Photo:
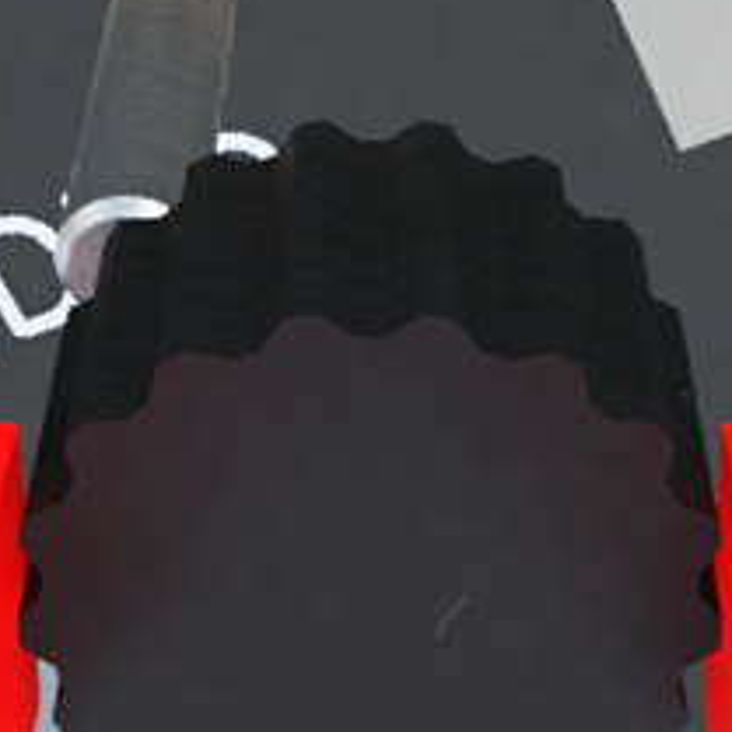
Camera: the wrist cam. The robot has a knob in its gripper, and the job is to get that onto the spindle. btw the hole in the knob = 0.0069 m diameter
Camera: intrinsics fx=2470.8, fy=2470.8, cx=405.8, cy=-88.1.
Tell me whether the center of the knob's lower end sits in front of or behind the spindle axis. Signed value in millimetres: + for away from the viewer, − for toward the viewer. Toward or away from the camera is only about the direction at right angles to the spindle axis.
3
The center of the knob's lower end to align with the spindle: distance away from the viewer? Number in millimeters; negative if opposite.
-3
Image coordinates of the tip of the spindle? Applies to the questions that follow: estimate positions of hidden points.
(127, 267)
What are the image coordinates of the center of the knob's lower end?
(373, 390)
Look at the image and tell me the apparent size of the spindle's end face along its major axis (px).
119 px
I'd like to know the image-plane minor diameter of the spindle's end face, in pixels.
99 px
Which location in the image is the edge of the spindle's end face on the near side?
(130, 217)
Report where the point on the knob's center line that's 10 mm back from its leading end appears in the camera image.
(371, 541)
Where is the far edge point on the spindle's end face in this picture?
(123, 316)
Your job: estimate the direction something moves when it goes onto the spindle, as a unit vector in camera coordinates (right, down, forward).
[0.00, -0.43, 0.90]
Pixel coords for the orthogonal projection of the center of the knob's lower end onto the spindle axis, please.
(118, 317)
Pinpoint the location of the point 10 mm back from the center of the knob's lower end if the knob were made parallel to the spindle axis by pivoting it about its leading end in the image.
(370, 542)
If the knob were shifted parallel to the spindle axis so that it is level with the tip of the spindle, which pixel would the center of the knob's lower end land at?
(374, 339)
